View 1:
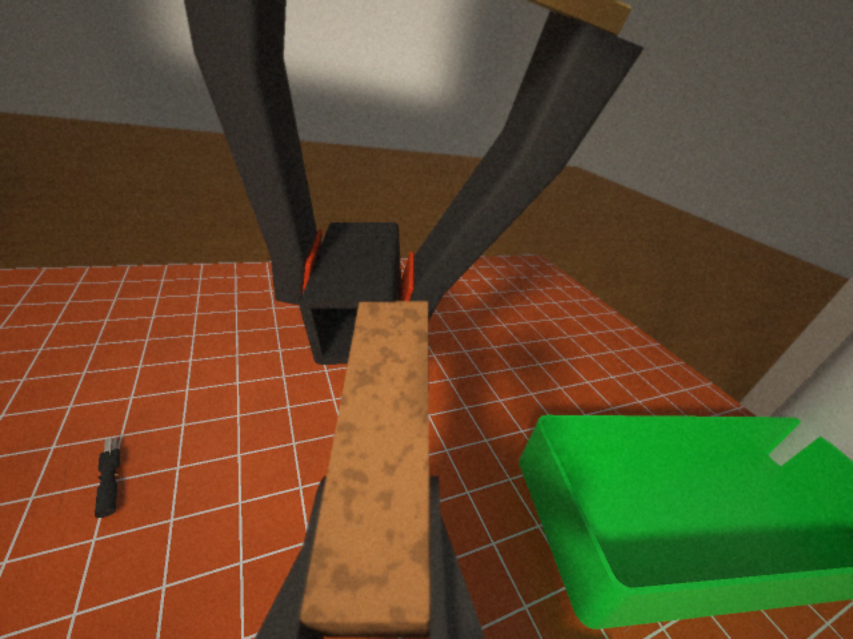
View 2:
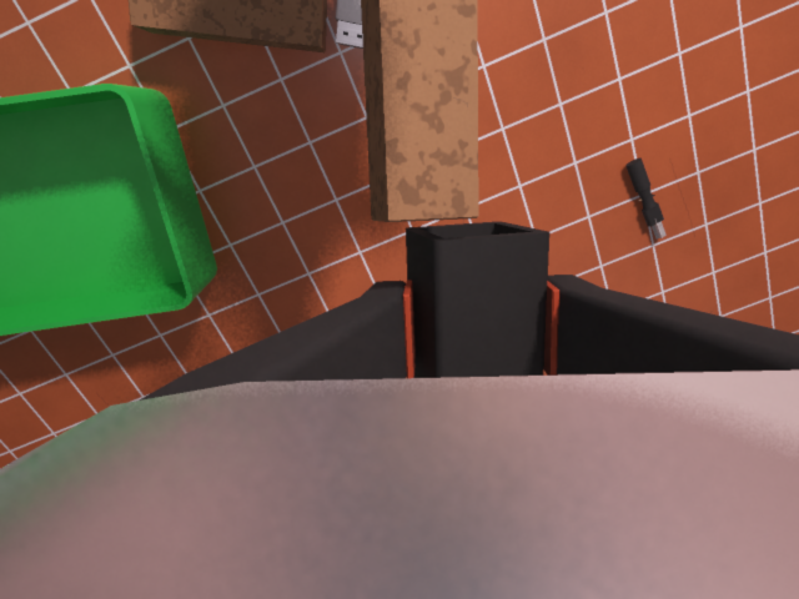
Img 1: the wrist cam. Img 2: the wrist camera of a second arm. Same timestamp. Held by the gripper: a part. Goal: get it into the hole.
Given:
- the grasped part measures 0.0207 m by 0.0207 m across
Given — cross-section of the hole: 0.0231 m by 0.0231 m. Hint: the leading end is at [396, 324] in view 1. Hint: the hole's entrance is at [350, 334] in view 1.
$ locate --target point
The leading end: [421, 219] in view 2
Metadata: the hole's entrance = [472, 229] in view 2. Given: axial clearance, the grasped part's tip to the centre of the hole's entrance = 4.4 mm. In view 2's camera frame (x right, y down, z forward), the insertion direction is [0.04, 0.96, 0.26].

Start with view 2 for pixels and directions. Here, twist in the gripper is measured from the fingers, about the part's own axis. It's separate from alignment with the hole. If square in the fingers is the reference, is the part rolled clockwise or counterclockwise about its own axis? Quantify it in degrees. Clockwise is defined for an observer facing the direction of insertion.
counterclockwise, 0.6°
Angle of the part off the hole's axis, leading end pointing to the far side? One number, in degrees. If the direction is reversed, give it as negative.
-4.2
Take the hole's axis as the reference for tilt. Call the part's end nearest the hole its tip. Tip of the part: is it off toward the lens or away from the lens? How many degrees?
Toward the lens, 4.2°
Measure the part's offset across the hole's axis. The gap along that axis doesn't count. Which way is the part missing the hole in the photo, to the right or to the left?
It's missing it to the left.
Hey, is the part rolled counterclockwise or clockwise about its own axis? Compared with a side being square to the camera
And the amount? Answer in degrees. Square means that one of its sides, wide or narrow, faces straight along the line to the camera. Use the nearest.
counterclockwise, 16.3°
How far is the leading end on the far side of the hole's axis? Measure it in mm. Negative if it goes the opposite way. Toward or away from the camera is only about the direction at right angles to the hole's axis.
-13
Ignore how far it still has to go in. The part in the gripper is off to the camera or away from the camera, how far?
To the camera, 13 mm.
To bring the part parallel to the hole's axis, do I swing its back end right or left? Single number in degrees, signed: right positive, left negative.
0.3
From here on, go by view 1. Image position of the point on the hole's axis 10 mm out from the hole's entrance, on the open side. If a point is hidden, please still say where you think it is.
[346, 355]
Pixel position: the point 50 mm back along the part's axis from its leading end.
[383, 480]
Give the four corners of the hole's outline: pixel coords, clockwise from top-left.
[310, 308], [382, 307], [386, 357], [323, 358]
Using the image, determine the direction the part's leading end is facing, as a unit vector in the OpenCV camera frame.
[0.00, -0.70, 0.71]
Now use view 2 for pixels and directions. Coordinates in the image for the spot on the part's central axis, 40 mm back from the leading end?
[416, 39]
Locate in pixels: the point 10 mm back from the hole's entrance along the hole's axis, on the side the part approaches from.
[472, 191]
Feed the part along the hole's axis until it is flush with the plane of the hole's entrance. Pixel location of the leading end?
[421, 237]
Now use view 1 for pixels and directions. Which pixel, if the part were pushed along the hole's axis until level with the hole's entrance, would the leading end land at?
[396, 316]
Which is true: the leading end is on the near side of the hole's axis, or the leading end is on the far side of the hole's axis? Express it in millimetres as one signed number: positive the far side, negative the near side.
-11
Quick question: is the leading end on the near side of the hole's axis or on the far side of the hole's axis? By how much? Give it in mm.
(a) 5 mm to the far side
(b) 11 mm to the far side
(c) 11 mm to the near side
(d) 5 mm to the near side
c
